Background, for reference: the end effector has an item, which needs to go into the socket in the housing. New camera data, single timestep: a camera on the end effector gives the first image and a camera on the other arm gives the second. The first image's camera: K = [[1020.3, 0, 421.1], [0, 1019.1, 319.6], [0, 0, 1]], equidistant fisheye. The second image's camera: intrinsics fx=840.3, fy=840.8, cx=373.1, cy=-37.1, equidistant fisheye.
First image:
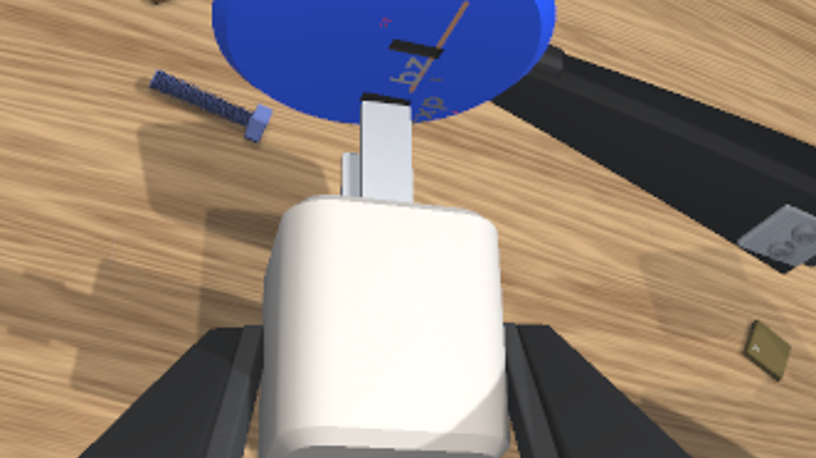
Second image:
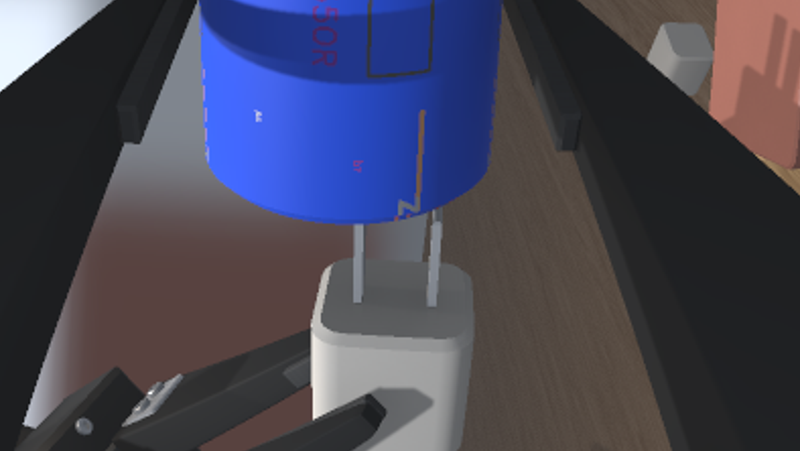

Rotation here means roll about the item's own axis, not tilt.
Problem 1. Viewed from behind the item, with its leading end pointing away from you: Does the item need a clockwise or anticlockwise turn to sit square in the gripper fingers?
anticlockwise
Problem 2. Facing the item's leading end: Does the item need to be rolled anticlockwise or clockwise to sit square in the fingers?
clockwise
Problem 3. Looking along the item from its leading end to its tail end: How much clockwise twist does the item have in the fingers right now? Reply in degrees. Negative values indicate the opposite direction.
-13
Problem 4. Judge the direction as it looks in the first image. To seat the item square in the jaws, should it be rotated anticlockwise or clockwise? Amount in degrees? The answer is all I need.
anticlockwise, 13°
